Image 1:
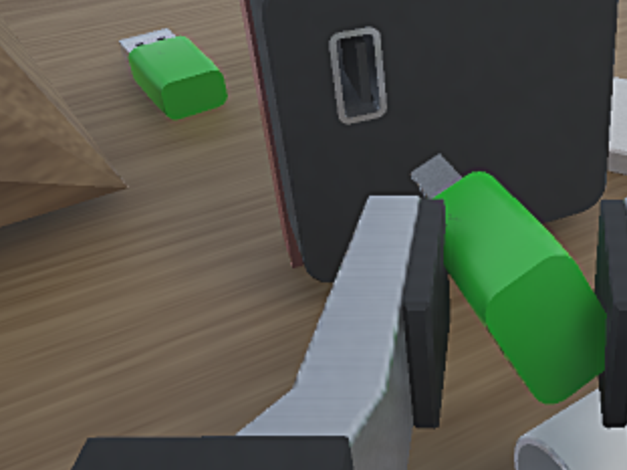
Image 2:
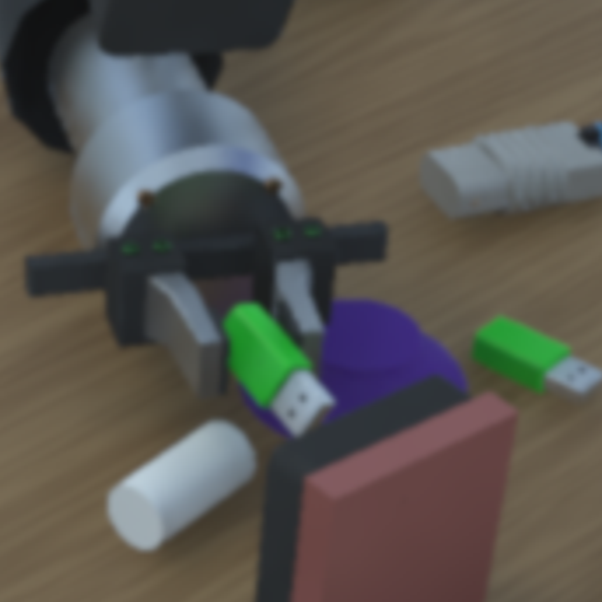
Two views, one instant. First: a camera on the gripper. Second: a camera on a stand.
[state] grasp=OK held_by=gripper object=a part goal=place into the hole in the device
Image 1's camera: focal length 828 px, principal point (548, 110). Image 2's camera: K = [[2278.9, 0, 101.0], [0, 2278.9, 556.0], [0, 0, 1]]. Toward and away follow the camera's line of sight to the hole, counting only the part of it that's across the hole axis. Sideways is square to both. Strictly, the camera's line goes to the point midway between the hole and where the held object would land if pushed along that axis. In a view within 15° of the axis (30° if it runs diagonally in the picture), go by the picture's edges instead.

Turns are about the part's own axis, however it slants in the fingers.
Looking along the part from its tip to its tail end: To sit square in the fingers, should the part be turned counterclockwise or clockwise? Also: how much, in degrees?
29 degrees counterclockwise

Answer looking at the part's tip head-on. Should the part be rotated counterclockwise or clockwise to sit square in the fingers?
Counterclockwise

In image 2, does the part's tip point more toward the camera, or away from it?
Toward
